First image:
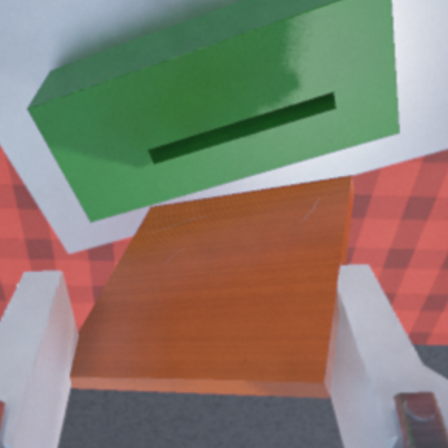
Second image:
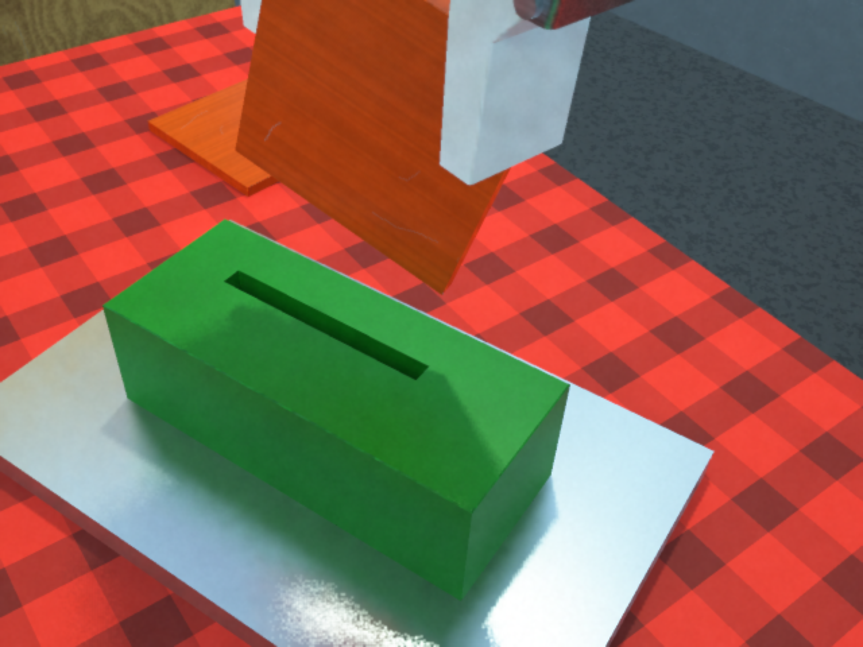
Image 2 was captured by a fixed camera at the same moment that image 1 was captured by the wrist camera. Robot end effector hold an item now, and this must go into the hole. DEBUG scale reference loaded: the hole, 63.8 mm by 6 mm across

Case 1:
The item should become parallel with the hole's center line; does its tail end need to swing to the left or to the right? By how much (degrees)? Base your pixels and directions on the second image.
left, 13°
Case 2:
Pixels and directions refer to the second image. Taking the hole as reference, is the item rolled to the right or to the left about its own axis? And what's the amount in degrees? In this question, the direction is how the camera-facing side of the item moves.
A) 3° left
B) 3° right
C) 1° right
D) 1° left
B
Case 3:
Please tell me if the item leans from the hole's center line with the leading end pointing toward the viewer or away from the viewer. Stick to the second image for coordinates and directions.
away
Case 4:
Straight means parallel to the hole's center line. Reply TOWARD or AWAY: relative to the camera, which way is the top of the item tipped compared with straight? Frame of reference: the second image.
TOWARD
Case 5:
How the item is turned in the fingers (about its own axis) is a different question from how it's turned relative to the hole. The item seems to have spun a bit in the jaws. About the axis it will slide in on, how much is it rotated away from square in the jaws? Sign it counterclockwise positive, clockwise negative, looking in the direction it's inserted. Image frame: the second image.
21°
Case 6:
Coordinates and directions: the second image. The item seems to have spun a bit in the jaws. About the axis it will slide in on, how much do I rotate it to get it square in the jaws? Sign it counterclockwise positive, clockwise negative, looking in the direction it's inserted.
-21°
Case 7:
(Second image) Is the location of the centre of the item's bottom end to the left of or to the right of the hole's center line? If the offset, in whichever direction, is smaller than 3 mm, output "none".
right
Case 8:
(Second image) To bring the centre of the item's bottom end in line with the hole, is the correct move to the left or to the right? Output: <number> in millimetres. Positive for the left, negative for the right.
6.0
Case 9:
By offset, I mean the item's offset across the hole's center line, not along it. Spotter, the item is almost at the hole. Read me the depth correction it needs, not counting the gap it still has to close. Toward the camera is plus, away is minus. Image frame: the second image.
+2.8 mm
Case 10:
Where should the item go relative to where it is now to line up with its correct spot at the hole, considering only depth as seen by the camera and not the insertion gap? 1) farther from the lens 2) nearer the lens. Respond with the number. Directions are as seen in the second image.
2
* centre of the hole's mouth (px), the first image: (239, 129)
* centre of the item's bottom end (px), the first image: (243, 198)
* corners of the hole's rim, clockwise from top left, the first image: (147, 149), (334, 91), (336, 108), (153, 164)
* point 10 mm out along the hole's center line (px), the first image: (241, 143)
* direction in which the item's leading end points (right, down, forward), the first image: [0.29, -0.69, 0.67]
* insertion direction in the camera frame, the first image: [-0.01, -0.66, 0.76]
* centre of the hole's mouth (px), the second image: (322, 322)
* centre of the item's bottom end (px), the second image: (342, 217)
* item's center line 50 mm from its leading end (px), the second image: (395, 55)
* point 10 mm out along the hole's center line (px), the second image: (320, 293)
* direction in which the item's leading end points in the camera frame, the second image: [-0.29, 0.56, 0.77]
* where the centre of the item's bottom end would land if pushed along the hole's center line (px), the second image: (344, 314)
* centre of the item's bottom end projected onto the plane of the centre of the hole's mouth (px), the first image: (235, 148)
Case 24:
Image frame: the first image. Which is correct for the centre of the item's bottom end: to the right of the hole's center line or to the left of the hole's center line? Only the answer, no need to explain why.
left
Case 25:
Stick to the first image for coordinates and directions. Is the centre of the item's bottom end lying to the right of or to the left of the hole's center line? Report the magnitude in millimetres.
left, 2.3 mm
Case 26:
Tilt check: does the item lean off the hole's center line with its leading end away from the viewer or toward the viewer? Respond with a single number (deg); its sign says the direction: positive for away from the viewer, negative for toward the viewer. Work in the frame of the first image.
-1
